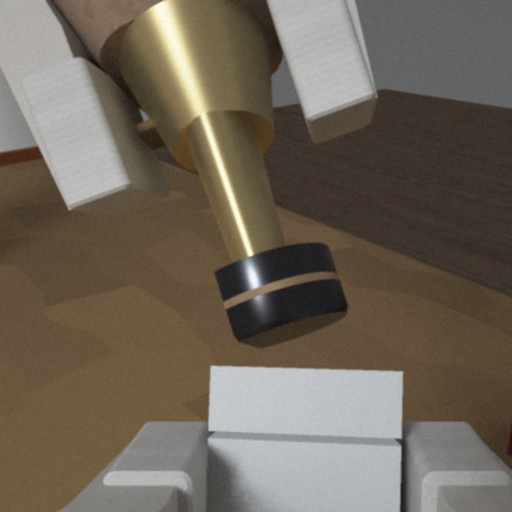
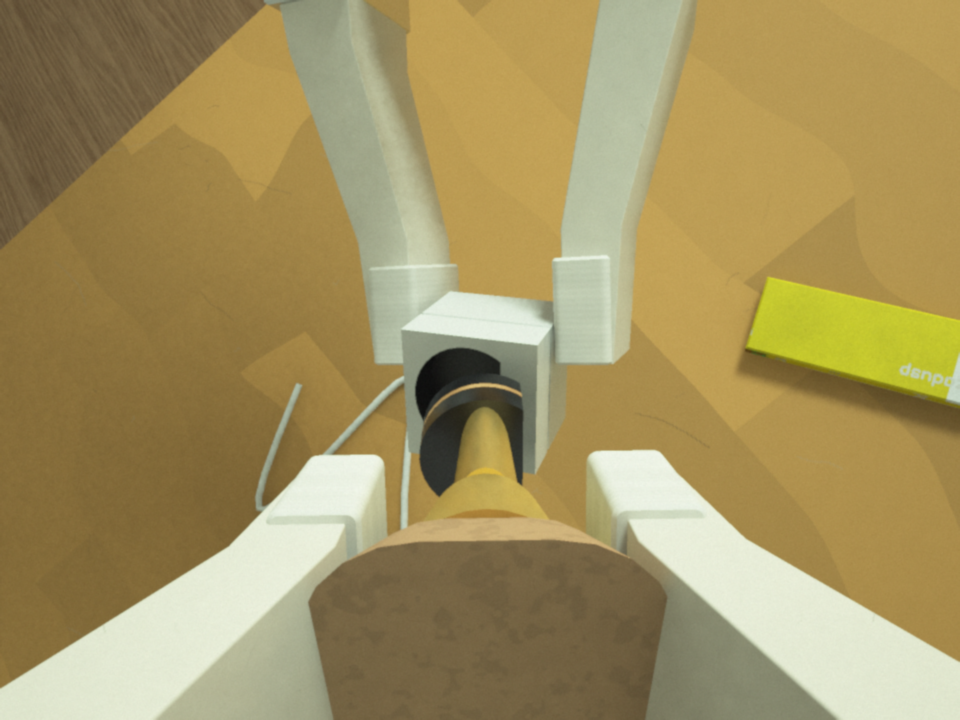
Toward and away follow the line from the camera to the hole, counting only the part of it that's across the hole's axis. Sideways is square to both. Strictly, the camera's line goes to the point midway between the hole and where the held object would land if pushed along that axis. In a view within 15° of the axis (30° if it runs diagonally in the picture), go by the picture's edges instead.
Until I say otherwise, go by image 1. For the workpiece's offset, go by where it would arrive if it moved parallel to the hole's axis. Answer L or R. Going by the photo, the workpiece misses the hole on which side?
L
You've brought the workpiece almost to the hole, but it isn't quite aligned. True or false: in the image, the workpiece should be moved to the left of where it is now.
False
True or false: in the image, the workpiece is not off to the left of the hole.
False
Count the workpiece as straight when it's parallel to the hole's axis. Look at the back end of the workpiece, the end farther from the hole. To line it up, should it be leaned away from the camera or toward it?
Toward it
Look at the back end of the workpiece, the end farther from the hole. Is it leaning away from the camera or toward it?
Away
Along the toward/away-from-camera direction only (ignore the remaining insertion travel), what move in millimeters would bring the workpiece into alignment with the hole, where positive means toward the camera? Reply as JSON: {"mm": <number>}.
{"mm": 1.9}
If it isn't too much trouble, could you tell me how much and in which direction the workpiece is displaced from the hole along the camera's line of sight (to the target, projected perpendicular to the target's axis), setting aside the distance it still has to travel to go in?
1.9 mm away from the camera
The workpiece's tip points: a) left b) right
b
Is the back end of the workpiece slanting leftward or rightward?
It slants leftward.
